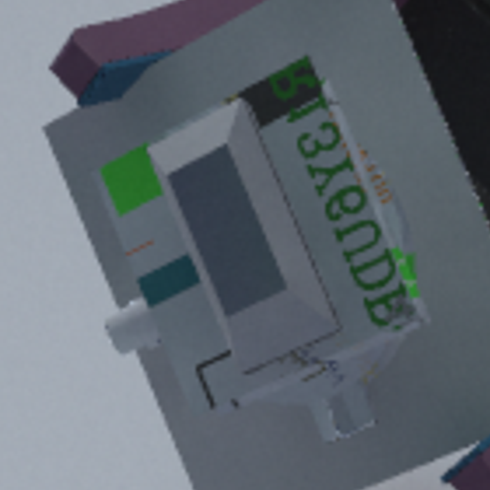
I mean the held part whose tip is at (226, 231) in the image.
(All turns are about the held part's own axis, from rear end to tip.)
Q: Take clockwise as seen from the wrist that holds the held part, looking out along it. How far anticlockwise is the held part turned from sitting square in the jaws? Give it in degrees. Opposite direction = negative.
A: 20
